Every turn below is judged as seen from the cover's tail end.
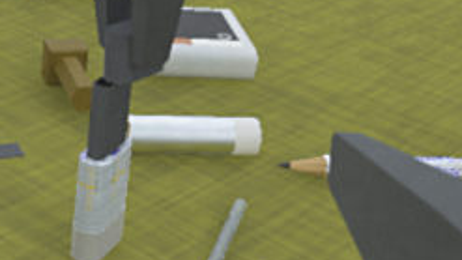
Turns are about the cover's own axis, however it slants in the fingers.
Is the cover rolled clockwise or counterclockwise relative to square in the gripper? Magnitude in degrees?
counterclockwise, 14.3 degrees
